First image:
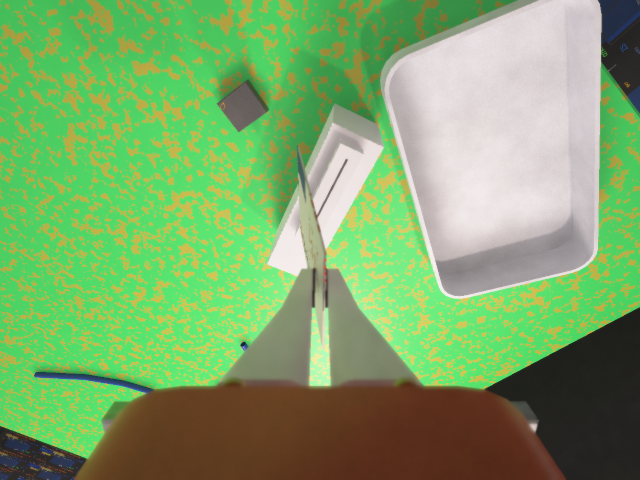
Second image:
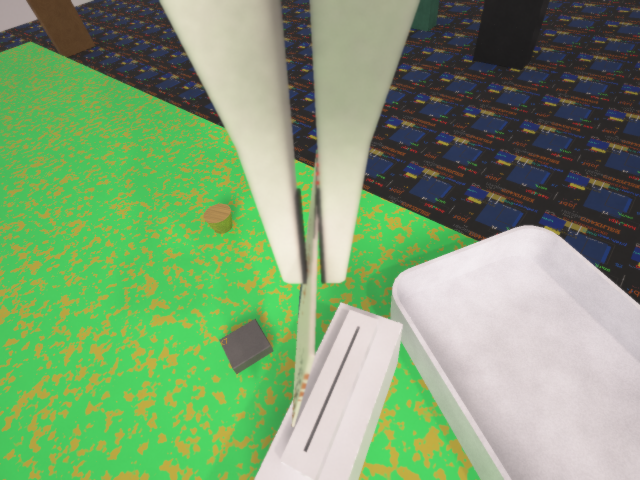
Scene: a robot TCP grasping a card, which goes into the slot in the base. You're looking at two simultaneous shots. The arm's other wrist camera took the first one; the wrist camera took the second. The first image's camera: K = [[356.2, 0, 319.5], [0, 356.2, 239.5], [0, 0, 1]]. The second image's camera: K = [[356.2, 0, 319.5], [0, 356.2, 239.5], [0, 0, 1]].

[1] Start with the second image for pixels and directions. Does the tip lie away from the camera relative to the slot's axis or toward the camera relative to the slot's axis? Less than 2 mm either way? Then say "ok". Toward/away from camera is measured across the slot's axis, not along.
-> away
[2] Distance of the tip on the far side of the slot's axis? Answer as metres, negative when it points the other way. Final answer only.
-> 0.0131
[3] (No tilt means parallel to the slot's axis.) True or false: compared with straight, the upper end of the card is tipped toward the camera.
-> True
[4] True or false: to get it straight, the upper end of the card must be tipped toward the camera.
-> False
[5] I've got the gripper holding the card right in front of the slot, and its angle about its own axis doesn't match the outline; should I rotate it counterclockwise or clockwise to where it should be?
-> Rotate it 24° clockwise.
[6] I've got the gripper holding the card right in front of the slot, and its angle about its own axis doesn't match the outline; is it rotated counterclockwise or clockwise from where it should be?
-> It's rotated 24° counterclockwise from where it should be.
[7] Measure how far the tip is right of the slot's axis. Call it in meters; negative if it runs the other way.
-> -0.0115
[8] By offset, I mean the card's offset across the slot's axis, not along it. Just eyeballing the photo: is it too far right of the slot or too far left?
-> It's too far left.
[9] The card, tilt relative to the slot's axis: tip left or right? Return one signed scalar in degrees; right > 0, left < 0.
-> -10
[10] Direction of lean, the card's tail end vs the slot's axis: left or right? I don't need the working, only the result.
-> right
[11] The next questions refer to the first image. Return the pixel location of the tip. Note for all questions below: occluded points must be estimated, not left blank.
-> [299, 190]
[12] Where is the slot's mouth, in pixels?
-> [326, 198]
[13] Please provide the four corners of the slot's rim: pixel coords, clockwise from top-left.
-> [345, 160], [347, 161], [310, 233], [308, 232]
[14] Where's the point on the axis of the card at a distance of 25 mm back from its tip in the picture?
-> [304, 215]
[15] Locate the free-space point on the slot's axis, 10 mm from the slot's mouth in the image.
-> [325, 206]
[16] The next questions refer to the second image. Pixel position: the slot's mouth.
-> [334, 382]
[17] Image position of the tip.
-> [296, 354]
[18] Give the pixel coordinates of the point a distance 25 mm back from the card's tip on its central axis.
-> [300, 332]
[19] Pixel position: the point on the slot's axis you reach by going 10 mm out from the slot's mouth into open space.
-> [332, 373]
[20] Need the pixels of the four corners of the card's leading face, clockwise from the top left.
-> [299, 297], [301, 297], [294, 423], [291, 422]
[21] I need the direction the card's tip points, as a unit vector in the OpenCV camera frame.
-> [-0.10, 0.57, 0.81]
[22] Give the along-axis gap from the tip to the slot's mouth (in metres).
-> 0.0083
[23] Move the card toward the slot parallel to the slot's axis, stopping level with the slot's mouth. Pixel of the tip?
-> [299, 362]
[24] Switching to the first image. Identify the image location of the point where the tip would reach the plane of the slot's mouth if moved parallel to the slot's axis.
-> [300, 184]
